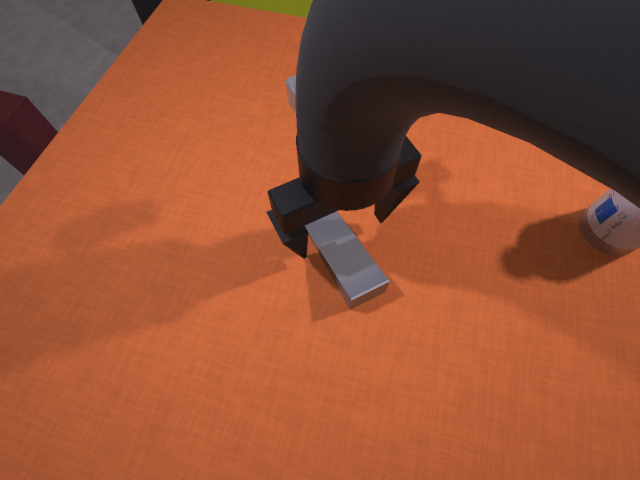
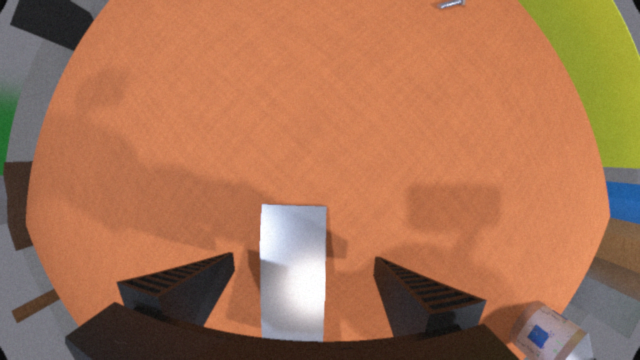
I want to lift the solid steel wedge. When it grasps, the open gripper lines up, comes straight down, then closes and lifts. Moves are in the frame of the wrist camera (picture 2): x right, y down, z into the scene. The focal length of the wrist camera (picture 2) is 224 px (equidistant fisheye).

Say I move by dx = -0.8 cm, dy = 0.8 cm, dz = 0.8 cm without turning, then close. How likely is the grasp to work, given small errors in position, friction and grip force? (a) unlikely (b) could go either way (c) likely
c

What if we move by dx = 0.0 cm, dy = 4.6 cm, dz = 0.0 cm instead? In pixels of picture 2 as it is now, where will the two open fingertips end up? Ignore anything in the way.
(242, 321) and (368, 326)
